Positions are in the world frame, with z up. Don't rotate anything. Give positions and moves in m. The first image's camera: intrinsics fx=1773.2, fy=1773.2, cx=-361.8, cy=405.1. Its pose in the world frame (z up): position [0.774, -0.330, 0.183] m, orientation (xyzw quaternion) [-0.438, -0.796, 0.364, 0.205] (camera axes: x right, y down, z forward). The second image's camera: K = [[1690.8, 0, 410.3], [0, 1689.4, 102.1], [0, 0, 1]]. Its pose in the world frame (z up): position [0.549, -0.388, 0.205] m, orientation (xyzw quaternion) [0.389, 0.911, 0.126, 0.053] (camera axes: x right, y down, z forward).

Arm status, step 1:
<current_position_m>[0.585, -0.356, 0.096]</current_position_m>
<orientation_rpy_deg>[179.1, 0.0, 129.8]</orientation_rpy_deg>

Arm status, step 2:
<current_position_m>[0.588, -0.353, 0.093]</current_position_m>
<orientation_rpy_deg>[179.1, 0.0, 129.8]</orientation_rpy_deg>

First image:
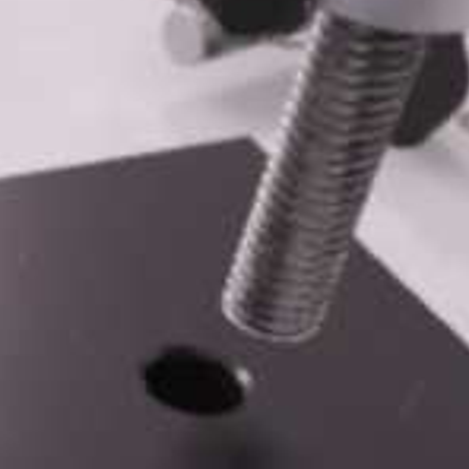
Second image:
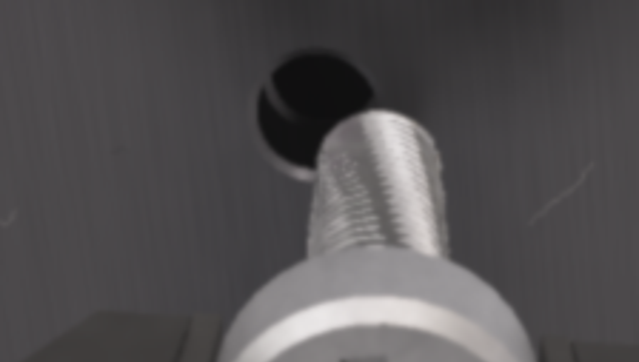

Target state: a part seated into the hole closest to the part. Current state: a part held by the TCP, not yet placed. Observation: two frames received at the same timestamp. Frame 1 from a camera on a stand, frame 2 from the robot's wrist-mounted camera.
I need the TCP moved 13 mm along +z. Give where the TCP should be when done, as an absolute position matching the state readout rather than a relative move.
[0.588, -0.353, 0.106]

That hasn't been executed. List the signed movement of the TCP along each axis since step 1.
[0.003, 0.003, -0.003]

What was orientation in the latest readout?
[179.1, 0.0, 129.8]

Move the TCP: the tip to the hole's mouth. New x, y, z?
[0.591, -0.359, 0.082]
